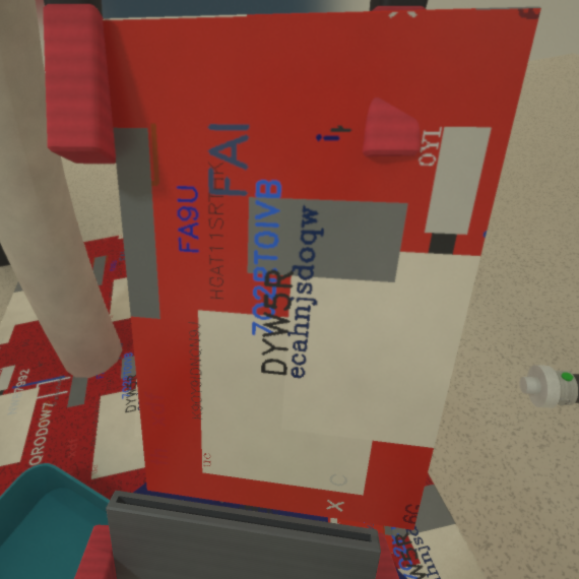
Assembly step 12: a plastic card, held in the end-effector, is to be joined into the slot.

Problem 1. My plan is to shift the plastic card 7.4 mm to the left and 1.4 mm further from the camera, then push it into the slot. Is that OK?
Yes. It's already straight, so go ahead.
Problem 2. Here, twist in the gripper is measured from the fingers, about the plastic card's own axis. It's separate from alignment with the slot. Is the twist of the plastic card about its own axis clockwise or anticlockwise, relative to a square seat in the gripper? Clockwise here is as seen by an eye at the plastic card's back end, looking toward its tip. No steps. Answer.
Clockwise
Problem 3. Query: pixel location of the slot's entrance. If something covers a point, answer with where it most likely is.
(238, 517)
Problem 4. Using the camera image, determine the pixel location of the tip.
(274, 508)
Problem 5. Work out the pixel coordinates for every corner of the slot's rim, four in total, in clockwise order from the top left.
(121, 496), (367, 533), (368, 541), (118, 502)
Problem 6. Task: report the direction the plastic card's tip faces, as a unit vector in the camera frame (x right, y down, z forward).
[-0.01, 0.93, 0.37]
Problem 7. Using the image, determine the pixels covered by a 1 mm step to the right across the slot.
4.7
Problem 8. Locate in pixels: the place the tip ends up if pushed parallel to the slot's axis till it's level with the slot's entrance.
(273, 526)
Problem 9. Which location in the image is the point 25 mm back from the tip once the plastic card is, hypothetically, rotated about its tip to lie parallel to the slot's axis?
(280, 408)
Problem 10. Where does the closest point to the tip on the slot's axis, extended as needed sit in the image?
(238, 499)
